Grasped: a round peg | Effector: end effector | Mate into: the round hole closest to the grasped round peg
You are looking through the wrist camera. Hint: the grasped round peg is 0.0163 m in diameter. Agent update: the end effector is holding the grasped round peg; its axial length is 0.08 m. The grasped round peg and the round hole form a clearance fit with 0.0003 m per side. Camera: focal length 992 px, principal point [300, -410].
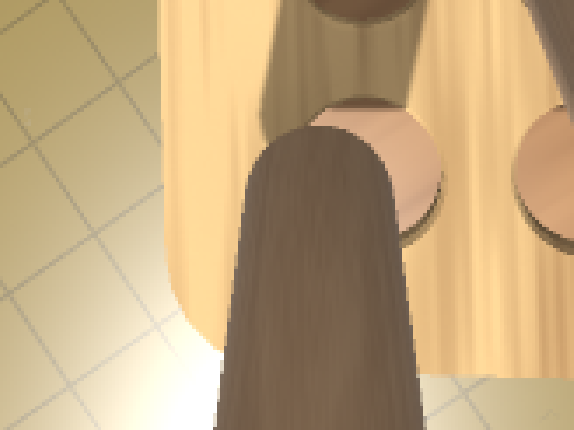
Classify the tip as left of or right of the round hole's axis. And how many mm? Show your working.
Tip at [319, 201], round hole at [367, 175]
Gap along the axis ≈ 5.6 mm
Pushed straight in, it lands at [322, 172]
Its miss has a component of 45.5 px left
Scale that way ≈ 8.81 px/mm
Offset = 45.5 / 8.81 = 5.2 mm
Final answer: Left, 5.2 mm
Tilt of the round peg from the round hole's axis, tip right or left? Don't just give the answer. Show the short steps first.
Tip at [319, 201]
20 mm back along its center line: [319, 330]
If it were straight, that would be at [306, 336]
The difference has a component of 12.8 px right
At about 11.35 px/mm, that's 12.8 / 11.35 = 1.1 mm
Its rear end leans asin(1.1 / 20) = 3° that way, so its tip points left
Final answer: Left
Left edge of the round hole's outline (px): [294, 168]
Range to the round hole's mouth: 13.1 cm
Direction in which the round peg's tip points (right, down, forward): [0.02, 0.05, 1.00]
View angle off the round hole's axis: 29°
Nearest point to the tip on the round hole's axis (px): [367, 205]
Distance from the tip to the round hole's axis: 5.2 mm
